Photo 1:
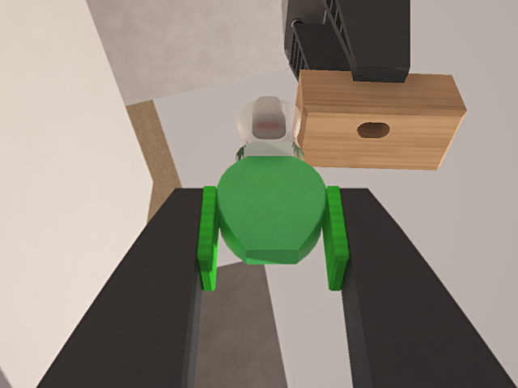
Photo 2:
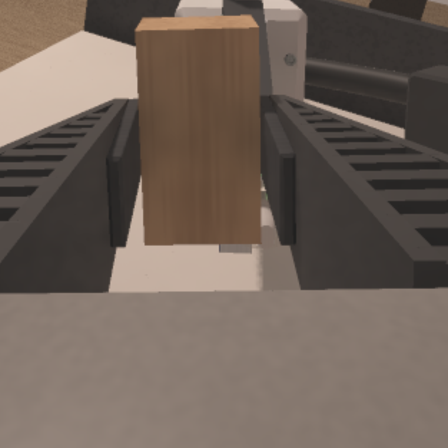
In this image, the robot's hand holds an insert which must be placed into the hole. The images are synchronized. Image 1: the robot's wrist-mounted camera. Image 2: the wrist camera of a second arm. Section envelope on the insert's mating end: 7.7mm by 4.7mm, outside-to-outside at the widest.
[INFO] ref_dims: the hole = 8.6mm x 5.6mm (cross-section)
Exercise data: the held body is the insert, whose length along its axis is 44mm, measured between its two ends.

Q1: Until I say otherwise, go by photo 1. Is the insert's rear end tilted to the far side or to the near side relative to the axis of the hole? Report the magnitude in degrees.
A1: 0°
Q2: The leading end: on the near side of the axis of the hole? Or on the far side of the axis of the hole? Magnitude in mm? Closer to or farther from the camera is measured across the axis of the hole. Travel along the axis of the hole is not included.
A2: Near side, 16.1 mm
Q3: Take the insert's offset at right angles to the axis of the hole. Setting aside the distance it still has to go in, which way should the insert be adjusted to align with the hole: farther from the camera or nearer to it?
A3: Farther
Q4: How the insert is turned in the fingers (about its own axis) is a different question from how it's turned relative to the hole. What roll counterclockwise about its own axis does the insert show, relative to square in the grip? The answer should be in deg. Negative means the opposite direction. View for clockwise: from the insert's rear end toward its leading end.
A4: 0
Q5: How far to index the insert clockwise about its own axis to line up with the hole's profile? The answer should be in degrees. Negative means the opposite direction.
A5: 3
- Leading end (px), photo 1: [268, 102]
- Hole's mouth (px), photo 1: [373, 130]
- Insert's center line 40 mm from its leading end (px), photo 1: [271, 239]
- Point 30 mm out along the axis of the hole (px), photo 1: [394, 223]
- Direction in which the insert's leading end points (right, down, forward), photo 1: [0.00, -0.77, 0.64]
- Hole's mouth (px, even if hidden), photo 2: [220, 120]
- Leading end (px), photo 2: [266, 237]
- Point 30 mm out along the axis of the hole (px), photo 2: [215, 82]
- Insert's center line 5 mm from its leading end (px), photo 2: [263, 225]
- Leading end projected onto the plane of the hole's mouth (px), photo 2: [267, 241]
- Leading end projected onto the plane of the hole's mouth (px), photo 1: [268, 97]
